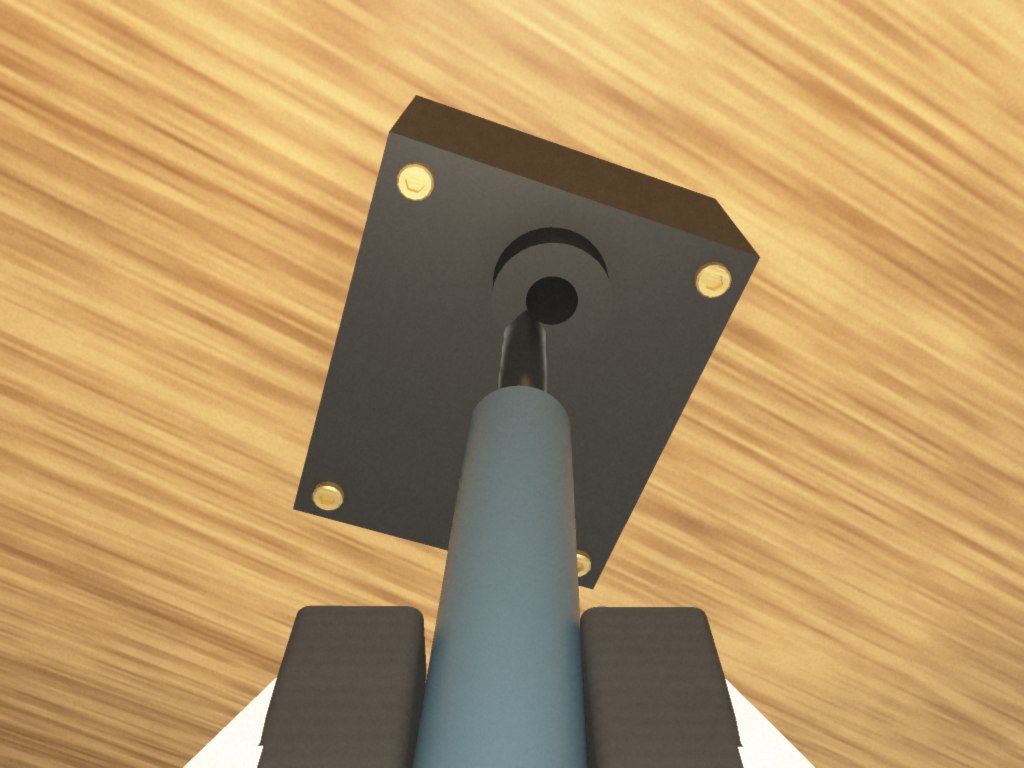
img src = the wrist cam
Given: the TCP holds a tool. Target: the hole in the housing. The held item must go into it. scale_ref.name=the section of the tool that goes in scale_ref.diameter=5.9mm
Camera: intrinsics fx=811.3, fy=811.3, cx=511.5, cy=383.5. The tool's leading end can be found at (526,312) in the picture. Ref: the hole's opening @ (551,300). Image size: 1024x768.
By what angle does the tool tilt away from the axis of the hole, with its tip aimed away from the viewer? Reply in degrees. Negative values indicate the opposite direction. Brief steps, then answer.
Tip at (526,312)
50 mm back along its center line: (514,524)
If it were straight, that would be at (527,527)
The difference has a component of 4.0 px toward the viewer
At about 8.69 px/mm, that's 4.0 / 8.69 = 0.5 mm
Its back end leans asin(0.5 / 50) = 1° that way, so its tip points away from the viewer
So: +1
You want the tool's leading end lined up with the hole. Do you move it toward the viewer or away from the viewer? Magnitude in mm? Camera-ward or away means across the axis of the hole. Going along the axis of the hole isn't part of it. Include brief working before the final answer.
Tip at (526,312), hole at (551,300)
Gap along the axis ≈ 1.6 mm
Pushed straight in, it lands at (526,308)
Its miss has a component of 6.7 px away from the viewer
Scale that way ≈ 6.28 px/mm
Offset = 6.7 / 6.28 = 1.1 mm
So: Toward, 1.1 mm
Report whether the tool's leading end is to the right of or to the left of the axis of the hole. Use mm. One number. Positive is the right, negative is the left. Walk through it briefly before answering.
Tip at (526,312), hole at (551,300)
Gap along the axis ≈ 1.6 mm
Pushed straight in, it lands at (526,308)
Its miss has a component of 25.9 px to the left
Scale that way ≈ 6.78 px/mm
Offset = 25.9 / 6.78 = 3.8 mm
So: -3.8
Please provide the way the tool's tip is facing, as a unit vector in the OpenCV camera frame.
[0.04, -0.47, 0.88]
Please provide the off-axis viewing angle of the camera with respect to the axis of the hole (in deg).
22°
